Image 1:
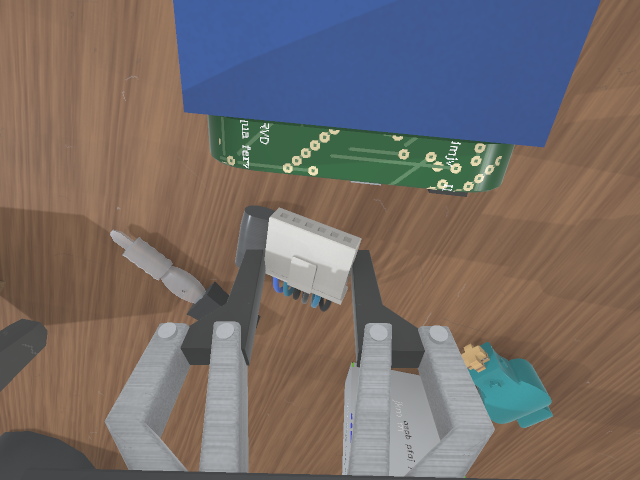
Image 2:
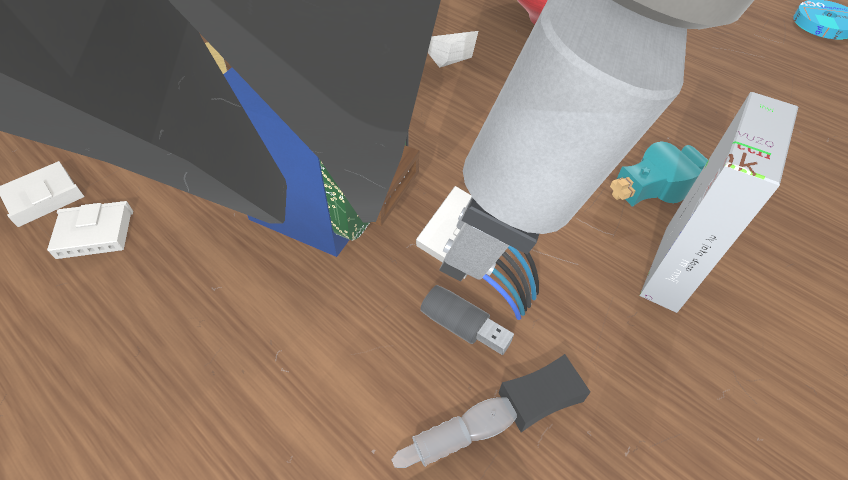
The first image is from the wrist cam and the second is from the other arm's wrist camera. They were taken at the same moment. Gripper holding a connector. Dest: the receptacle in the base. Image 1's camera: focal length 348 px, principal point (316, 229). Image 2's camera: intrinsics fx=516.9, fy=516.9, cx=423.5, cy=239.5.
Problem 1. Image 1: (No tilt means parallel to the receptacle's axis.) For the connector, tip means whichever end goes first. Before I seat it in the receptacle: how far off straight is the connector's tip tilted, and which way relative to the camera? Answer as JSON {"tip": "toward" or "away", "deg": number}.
{"tip": "toward", "deg": 9}
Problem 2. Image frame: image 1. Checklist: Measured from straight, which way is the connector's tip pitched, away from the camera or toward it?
The tip is pitched 9° toward the camera.
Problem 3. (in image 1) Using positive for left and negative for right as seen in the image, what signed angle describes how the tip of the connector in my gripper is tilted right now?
-6°
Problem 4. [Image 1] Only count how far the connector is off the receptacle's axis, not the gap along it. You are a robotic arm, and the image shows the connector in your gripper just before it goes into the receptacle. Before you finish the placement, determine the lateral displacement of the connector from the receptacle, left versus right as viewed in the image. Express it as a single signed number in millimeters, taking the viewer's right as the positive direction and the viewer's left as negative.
-8.2 mm
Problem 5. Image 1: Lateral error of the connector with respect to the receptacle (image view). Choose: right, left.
Left
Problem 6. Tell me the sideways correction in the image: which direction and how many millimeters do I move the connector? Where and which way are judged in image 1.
Right, 8.2 mm
